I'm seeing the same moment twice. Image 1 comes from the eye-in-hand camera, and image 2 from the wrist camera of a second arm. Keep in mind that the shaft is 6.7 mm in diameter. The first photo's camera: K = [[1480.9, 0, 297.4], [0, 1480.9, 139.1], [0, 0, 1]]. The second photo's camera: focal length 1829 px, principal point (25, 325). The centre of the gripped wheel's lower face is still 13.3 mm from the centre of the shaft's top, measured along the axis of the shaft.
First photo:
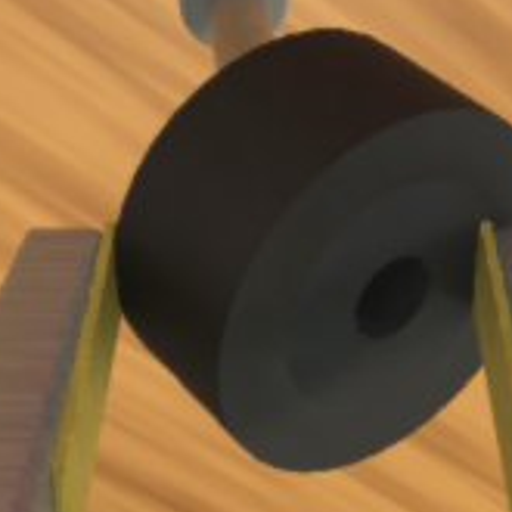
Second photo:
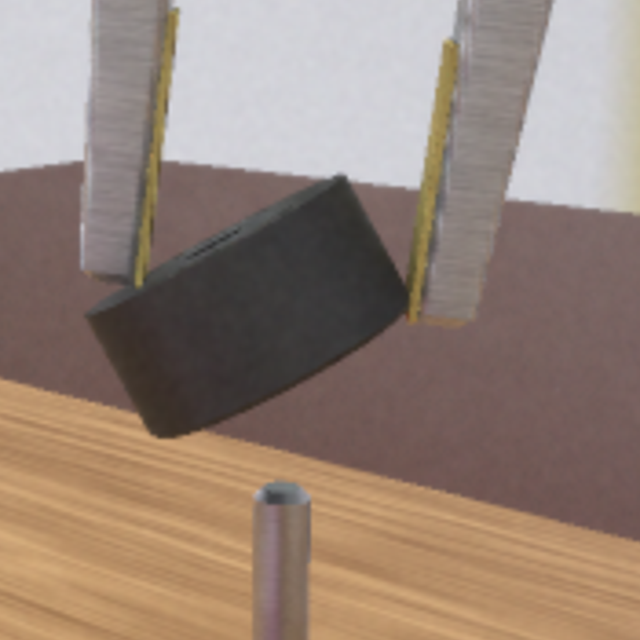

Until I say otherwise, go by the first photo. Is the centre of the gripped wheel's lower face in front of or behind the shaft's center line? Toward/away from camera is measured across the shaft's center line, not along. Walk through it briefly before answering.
The first photo: leading end at (275, 201), shaft at (257, 104)
The second photo: leading end at (281, 370), shaft at (282, 486)
Let g be the gap along the axis, d the offset away from the first photo's camera, and s the offset to the right in the first photo
s ≈ -0.3 mm
In the first photo it looks 8.8 mm out along the axis: 0.45 g + 0.89 d = 8.8
In the second photo it looks 13.6 mm out along the axis: 0.95 g + 0.29 d - 0.06 s = 13.6
Solving: g = 13.3 mm, d = 3.1 mm
Answer: behind

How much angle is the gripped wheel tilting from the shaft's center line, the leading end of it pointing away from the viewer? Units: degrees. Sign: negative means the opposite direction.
-11

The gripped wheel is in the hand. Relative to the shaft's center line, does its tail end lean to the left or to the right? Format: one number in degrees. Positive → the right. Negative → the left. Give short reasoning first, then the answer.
Leading end at (275, 201)
10 mm back along its center line: (343, 256)
If it were straight, that would be at (288, 261)
The difference has a component of 54.8 px to the right
At about 11.86 px/mm, that's 54.8 / 11.86 = 4.6 mm
Its tail end leans asin(4.6 / 10) = 27° that way, so its leading end points to the left
Answer: 27

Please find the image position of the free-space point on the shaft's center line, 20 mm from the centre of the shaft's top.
(280, 209)

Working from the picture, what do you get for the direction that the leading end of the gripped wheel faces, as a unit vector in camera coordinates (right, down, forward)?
[-0.59, -0.44, 0.68]

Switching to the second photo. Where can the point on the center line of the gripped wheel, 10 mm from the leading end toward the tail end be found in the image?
(240, 295)

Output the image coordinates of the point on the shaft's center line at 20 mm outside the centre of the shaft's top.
(284, 319)

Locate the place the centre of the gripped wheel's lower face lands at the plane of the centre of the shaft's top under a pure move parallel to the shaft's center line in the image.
(280, 478)

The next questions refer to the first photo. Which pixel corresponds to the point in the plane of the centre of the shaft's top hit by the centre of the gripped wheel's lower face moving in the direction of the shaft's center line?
(260, 133)
